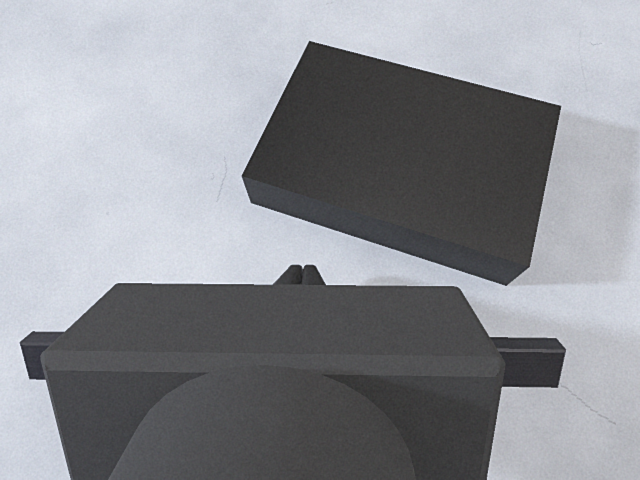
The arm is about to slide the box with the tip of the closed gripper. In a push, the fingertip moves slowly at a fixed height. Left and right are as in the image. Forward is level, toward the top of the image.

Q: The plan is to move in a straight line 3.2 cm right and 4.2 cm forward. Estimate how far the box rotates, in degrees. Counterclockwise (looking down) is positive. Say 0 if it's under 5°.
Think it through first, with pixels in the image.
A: The push goes from (303, 273) to (385, 171).
In the image, it goes mostly up.
The center of mass is at (401, 155).
The push's line passes through the center of mass.
Pushing up, through the center of mass, slides it with almost no turn.
Answer: 0

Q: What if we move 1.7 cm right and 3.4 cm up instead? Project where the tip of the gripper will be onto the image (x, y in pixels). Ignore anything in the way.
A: (356, 233)
